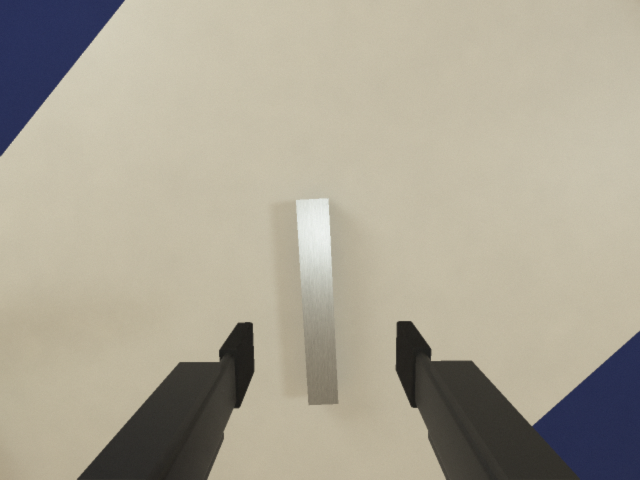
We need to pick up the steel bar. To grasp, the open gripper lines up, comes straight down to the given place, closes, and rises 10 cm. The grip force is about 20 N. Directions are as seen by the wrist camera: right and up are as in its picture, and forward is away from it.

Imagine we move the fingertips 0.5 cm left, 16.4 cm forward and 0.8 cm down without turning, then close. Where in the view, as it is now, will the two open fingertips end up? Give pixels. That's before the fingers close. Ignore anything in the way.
(282, 300) and (352, 299)

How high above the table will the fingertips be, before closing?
1.6 cm

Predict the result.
It's held firmly, and lifts cleanly.

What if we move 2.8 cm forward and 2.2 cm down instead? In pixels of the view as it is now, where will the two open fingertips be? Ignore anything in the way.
(263, 370) and (384, 370)

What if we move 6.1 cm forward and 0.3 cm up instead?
(272, 313) and (374, 312)
